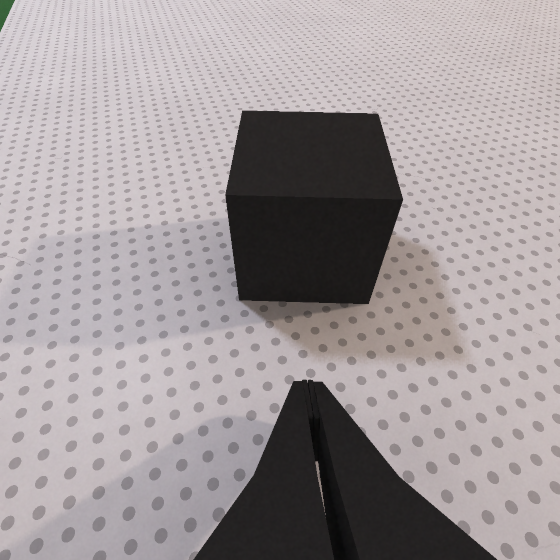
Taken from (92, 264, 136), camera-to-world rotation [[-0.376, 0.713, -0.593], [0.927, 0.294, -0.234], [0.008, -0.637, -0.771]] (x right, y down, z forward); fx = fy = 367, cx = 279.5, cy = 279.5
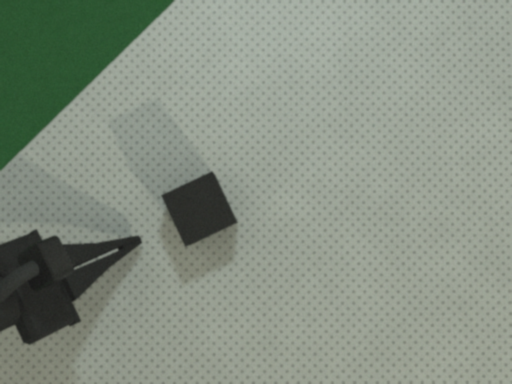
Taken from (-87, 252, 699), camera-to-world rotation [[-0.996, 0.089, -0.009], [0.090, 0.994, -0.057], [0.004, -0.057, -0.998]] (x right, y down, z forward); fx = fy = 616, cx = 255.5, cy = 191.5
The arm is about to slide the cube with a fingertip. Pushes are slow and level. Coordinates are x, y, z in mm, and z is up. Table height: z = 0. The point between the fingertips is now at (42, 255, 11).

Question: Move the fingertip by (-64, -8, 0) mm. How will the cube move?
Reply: It slides, and turns counterclockwise by about 15° (seen from above).
